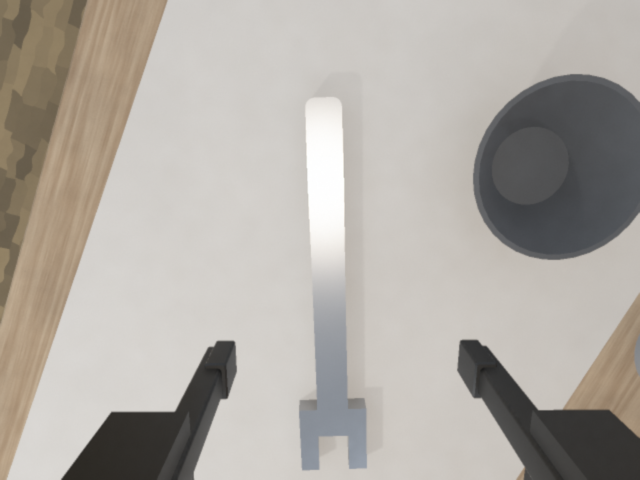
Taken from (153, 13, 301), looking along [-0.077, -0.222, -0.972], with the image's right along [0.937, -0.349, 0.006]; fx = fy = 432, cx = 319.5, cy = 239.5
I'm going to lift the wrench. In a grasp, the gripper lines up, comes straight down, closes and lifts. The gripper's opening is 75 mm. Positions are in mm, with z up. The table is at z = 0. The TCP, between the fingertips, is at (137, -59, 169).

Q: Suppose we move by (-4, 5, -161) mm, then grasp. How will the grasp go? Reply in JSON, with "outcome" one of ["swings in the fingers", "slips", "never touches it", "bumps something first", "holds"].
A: {"outcome": "swings in the fingers"}

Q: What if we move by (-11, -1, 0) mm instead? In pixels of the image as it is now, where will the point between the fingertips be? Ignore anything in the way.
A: (317, 367)

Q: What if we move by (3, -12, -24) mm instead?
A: (359, 350)

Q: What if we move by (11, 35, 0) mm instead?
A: (342, 251)

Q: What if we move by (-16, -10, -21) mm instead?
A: (314, 363)

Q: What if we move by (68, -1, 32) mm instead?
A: (608, 336)

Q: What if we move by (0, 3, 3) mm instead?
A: (344, 352)

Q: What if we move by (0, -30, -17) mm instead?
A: (369, 399)

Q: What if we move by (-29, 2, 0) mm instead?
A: (265, 377)
